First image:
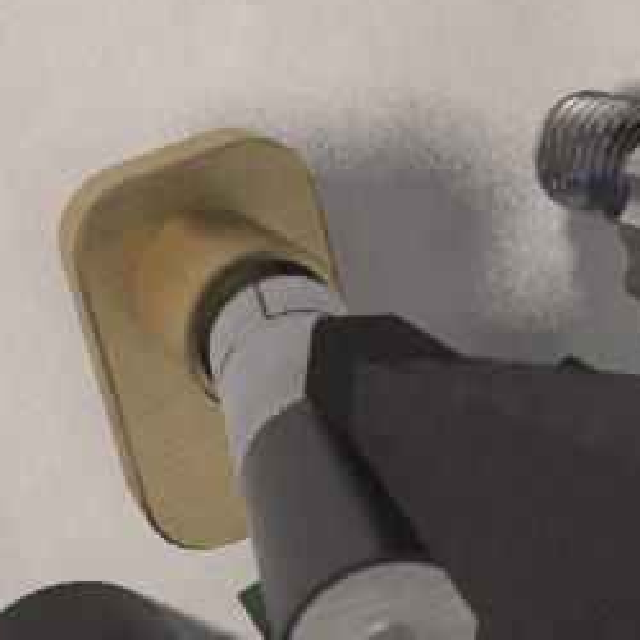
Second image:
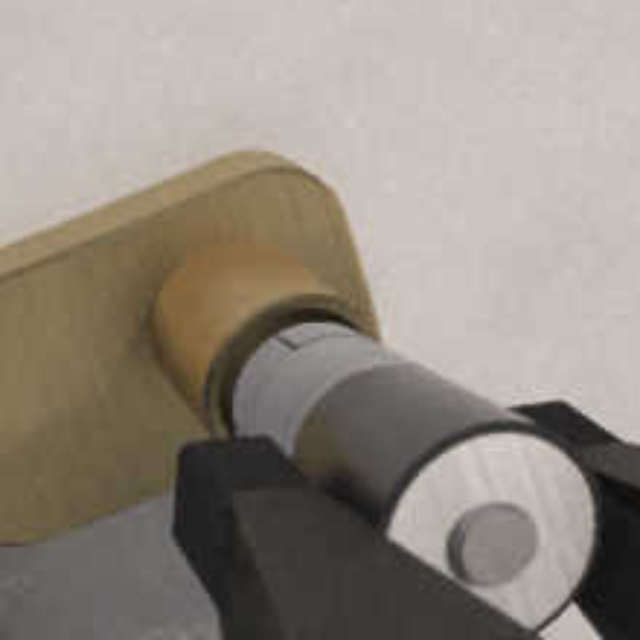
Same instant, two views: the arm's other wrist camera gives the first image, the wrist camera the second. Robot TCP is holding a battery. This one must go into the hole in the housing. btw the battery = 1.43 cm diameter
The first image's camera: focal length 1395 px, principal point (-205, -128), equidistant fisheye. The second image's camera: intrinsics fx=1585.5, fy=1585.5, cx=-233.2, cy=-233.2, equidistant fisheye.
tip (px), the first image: (280, 341)
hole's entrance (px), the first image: (267, 331)
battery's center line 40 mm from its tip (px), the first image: (357, 563)
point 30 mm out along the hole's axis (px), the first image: (390, 429)
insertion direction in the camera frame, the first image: [-0.02, 0.04, 1.00]
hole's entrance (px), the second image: (298, 387)
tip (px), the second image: (311, 401)
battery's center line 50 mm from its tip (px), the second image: (492, 541)
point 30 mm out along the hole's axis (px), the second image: (431, 519)
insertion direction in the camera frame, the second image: [-0.02, 0.04, 1.00]
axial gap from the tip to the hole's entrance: 3.8 mm
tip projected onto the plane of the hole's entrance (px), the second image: (297, 387)
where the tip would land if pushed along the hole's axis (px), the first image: (268, 331)
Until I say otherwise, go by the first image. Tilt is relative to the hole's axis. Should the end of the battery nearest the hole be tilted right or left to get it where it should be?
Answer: left
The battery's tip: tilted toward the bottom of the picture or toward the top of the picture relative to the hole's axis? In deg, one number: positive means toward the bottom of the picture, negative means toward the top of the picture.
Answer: -7
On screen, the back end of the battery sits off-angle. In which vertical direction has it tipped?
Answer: Down
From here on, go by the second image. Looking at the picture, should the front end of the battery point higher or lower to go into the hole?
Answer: higher
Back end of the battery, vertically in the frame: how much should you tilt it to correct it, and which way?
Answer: 11°, down
